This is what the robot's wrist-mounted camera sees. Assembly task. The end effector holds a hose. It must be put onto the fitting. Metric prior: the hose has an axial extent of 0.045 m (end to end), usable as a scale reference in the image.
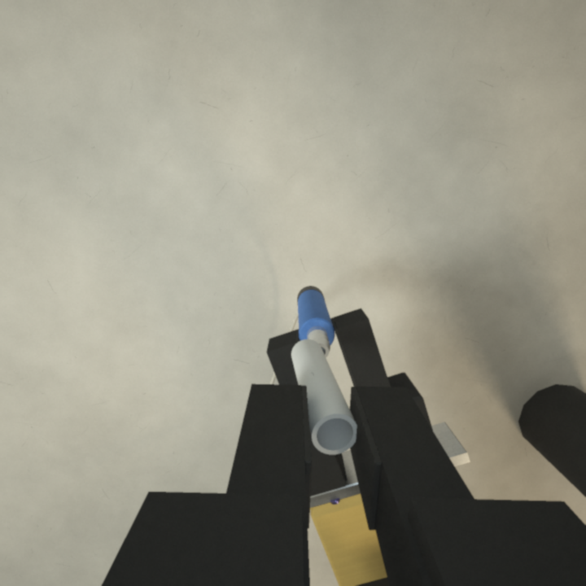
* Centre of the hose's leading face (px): [306, 353]
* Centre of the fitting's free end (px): [319, 351]
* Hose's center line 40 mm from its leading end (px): [330, 421]
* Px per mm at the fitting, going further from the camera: 2.5
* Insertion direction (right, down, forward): [0.01, -0.24, 0.97]
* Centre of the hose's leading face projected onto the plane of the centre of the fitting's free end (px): [306, 351]
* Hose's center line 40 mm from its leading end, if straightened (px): [312, 420]
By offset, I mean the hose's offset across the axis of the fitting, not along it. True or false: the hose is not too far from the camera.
True
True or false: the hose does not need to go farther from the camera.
False
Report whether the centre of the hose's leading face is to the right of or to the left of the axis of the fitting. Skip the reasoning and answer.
Left
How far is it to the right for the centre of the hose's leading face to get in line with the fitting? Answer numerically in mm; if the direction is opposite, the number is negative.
+4.9
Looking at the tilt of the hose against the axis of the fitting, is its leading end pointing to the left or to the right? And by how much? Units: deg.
Left, 6°
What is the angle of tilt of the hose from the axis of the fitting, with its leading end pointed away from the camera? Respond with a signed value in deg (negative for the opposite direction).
-2
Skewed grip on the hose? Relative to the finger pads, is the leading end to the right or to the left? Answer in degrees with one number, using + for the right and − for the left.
-7
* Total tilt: 7°
